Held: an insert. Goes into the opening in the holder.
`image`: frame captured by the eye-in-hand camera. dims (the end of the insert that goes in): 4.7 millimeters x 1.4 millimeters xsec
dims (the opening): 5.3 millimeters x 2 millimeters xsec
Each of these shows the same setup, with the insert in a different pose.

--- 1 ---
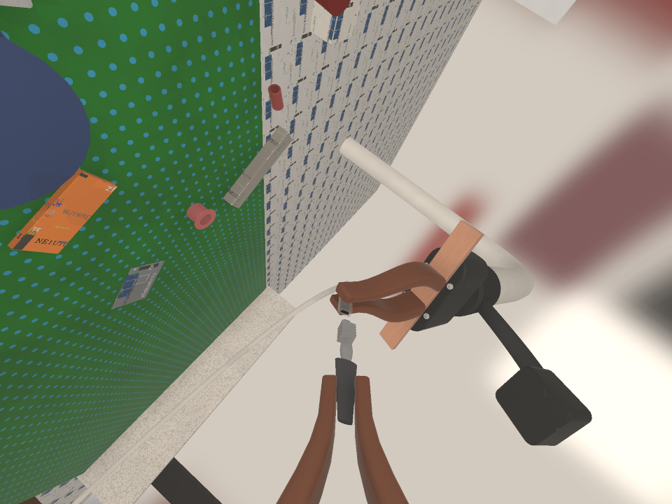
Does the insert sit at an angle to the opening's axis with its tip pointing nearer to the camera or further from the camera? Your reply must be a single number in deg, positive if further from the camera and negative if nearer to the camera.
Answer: 3
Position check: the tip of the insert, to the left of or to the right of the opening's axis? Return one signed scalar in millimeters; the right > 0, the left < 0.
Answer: 1.4
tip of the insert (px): x=346, y=320
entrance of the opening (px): x=344, y=312
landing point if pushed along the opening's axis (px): x=347, y=312
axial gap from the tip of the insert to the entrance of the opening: 7.1 mm

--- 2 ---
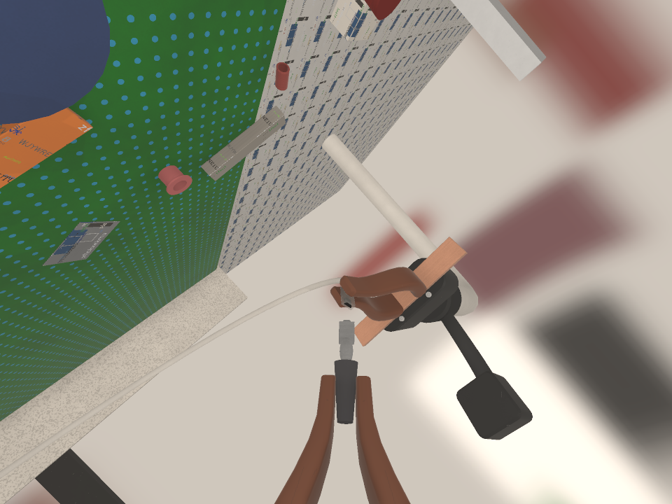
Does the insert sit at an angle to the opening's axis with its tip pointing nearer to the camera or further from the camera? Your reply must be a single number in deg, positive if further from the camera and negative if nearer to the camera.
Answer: 3
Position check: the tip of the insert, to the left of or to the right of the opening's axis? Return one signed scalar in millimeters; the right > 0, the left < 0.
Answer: -1.7
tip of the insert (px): x=346, y=320
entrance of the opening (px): x=348, y=304
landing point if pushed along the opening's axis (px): x=345, y=305
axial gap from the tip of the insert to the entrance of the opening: 13.8 mm

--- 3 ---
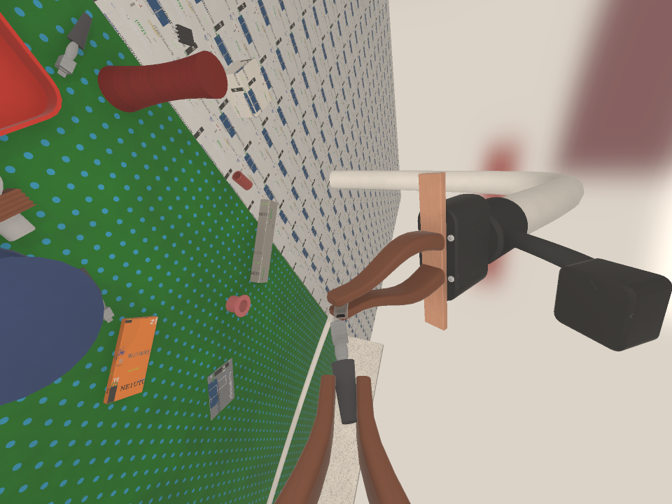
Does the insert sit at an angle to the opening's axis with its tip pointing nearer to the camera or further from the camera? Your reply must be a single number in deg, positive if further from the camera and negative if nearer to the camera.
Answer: -3
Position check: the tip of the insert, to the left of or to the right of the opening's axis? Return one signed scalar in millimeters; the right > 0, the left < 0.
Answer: -1.4
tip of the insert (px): x=337, y=320
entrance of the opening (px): x=340, y=315
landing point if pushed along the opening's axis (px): x=338, y=315
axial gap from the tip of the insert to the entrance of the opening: 5.3 mm

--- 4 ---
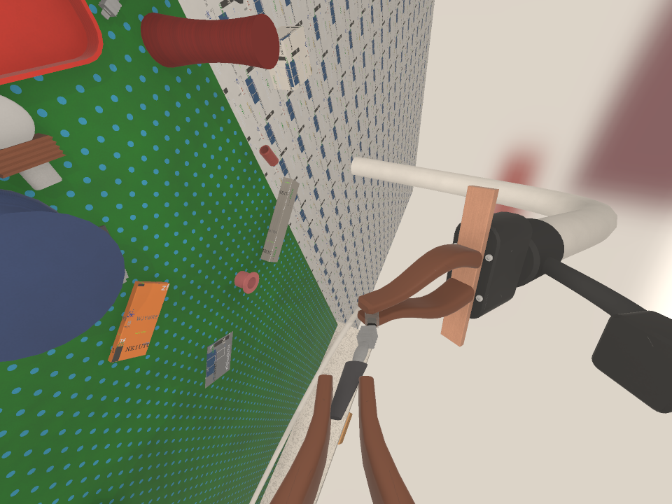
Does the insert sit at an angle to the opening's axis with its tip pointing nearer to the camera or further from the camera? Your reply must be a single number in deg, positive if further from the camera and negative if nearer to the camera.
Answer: 3
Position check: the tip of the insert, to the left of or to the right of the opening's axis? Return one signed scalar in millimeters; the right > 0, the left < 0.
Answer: 0.0
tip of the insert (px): x=371, y=326
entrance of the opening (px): x=371, y=324
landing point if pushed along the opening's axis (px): x=371, y=324
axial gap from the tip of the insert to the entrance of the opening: 1.2 mm

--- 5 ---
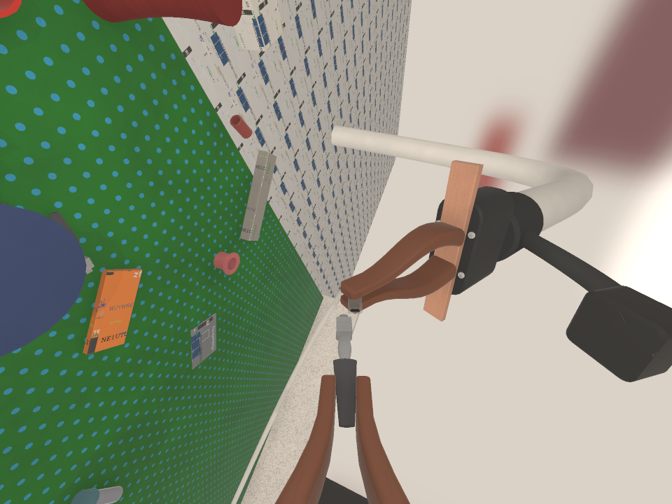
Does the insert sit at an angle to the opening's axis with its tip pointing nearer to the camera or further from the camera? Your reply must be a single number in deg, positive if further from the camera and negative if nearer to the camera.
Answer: -1
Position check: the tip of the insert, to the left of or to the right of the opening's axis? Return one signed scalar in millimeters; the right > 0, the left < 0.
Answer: -6.3
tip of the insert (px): x=343, y=315
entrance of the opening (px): x=355, y=310
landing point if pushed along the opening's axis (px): x=343, y=314
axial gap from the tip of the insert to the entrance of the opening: 0.4 mm

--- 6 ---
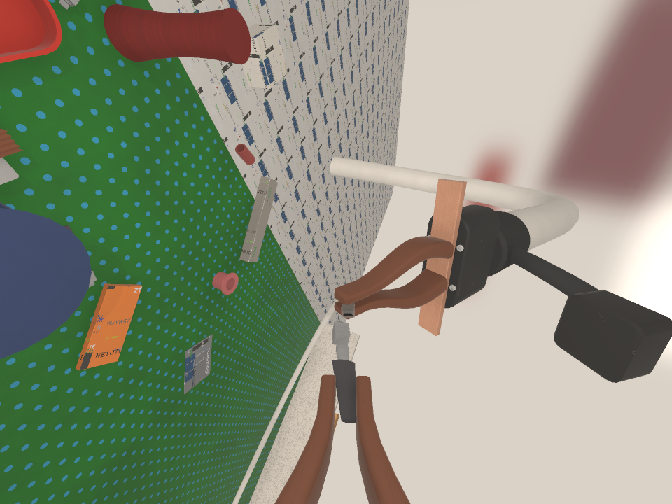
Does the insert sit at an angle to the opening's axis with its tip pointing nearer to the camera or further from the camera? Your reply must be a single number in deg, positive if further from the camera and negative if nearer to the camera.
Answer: 1
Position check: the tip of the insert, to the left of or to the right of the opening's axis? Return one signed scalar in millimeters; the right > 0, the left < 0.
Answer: -4.4
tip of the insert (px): x=339, y=322
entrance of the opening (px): x=348, y=314
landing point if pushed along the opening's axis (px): x=340, y=318
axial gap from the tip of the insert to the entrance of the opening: 3.1 mm

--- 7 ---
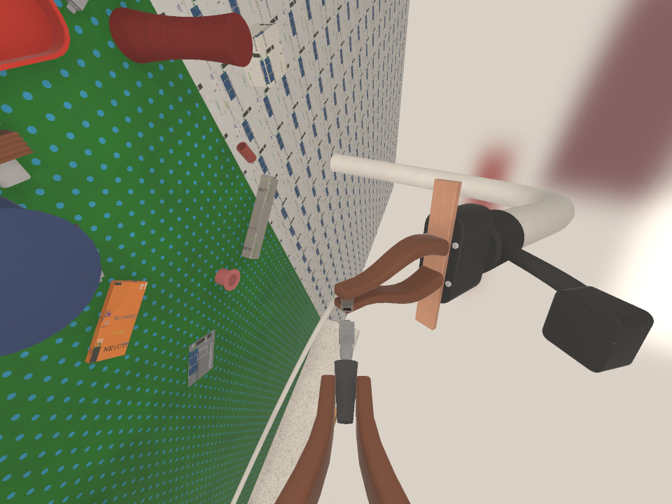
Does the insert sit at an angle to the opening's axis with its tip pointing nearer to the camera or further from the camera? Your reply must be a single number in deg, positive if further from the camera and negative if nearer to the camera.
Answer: 0
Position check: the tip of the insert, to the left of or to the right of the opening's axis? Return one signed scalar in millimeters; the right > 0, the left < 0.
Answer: 0.0
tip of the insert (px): x=346, y=320
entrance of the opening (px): x=347, y=309
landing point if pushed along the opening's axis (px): x=347, y=309
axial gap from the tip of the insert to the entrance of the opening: 10.9 mm

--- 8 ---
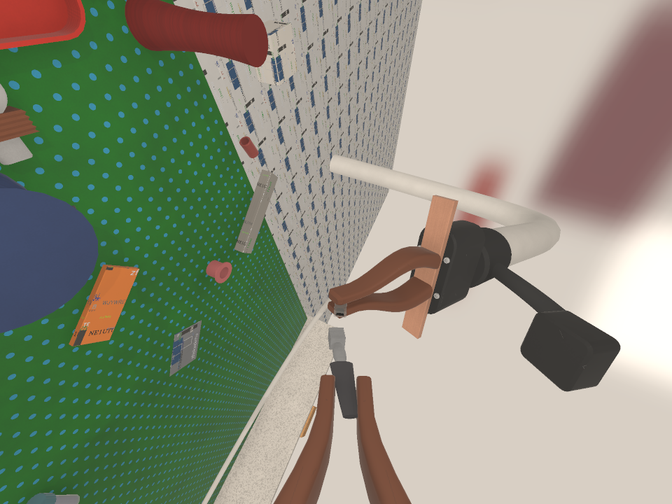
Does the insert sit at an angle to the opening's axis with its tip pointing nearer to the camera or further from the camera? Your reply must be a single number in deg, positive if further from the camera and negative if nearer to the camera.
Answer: 8
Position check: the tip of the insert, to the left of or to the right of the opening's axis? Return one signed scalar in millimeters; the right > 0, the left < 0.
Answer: -2.5
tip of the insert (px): x=334, y=328
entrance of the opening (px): x=340, y=314
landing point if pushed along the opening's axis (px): x=336, y=311
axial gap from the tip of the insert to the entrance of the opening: 15.4 mm
